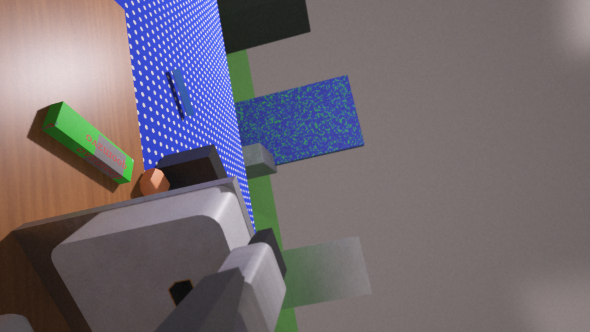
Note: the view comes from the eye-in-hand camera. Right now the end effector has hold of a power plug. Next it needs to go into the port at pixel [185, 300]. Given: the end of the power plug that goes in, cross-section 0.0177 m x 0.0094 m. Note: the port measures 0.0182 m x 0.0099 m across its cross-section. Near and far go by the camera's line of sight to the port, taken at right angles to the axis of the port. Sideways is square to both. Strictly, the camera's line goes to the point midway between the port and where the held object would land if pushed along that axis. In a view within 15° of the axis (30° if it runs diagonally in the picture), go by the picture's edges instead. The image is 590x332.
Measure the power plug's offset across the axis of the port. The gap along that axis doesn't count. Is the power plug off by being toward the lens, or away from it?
Toward the lens, 36 mm.
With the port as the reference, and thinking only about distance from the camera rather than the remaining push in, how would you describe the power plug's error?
Closer to the camera than the target
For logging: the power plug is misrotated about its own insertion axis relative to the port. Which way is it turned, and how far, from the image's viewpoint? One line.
counterclockwise 4 degrees
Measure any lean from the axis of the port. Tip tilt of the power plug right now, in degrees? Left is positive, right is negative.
-8°
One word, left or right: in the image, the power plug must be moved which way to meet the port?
left
